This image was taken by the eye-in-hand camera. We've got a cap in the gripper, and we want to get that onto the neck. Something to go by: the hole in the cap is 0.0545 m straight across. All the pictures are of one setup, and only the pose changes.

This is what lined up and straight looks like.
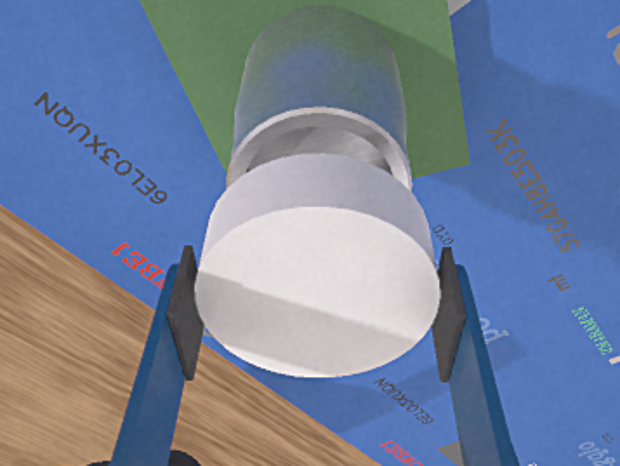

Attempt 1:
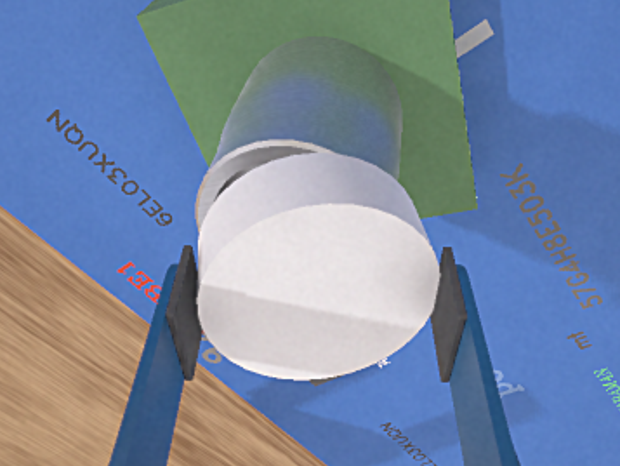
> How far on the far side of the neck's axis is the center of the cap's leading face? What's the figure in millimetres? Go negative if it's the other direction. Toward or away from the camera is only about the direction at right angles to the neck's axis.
-2.0

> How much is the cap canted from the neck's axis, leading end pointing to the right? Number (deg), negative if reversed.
-15.4

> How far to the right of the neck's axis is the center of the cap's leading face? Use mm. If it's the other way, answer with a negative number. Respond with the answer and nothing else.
6.3
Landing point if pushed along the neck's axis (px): (314,232)

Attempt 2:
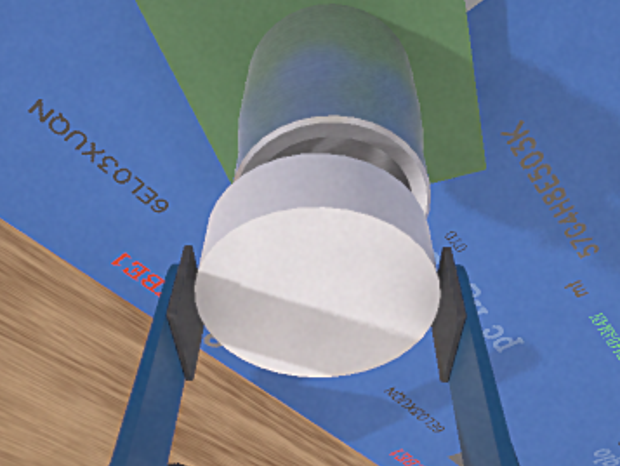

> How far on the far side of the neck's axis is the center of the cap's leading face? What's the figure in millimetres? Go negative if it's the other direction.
4.1

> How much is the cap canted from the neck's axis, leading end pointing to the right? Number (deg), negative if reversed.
0.0

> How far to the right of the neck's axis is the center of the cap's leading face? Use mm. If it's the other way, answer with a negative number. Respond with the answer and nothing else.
-3.4
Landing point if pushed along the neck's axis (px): (318,222)
